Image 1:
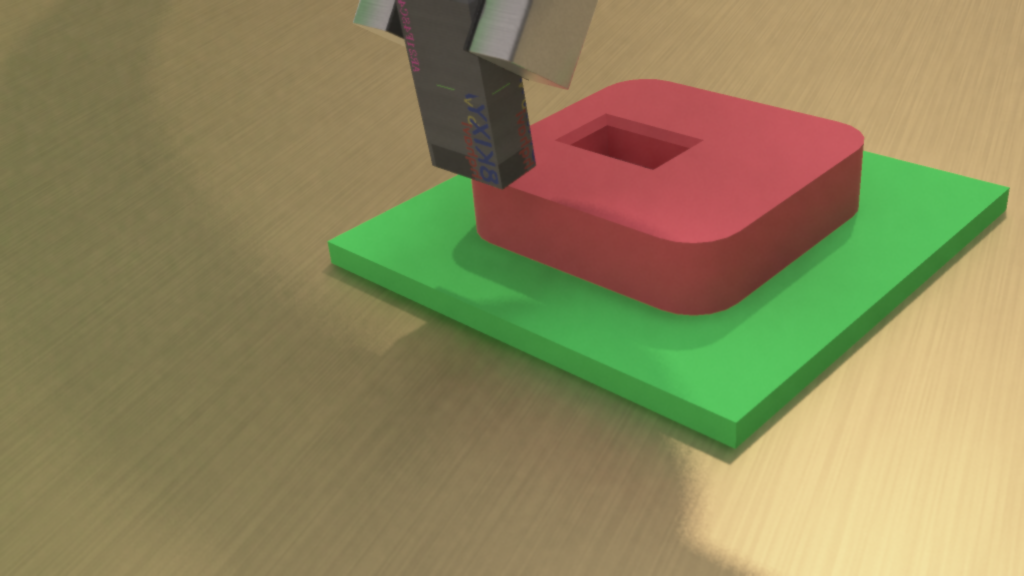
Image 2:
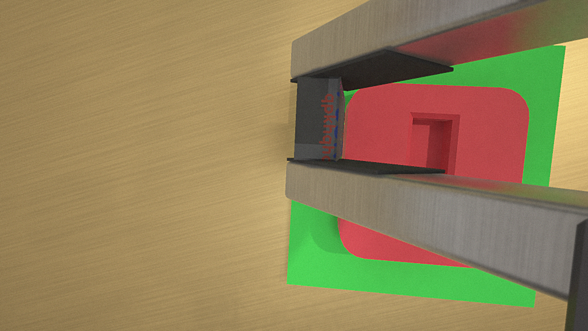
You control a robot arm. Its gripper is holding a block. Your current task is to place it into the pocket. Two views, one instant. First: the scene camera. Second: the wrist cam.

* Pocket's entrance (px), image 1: [628, 140]
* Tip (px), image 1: [484, 167]
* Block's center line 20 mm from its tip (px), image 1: [468, 85]
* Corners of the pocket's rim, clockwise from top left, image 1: [565, 139], [606, 117], [692, 141], [651, 164]
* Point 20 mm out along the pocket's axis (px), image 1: [625, 60]
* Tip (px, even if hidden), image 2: [329, 127]
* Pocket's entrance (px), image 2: [431, 150]
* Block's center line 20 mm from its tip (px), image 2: [324, 124]
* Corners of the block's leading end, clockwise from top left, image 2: [318, 101], [343, 101], [340, 154], [315, 153]
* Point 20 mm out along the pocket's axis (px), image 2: [452, 152]
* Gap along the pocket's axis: 7.6 mm
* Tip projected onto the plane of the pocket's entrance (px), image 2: [329, 128]
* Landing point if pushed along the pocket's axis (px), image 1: [487, 198]

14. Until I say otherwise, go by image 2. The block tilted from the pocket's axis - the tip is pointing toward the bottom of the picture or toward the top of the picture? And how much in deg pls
0°

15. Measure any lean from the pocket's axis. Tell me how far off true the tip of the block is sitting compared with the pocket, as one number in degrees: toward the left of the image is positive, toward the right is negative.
-6°

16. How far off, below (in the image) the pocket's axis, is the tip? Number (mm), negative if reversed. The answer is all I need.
-9.0

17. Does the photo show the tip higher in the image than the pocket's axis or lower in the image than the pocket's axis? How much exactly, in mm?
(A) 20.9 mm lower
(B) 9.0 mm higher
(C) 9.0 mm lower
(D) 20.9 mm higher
B

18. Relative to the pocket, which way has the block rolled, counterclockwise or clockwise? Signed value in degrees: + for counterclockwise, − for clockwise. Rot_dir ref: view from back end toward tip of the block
1
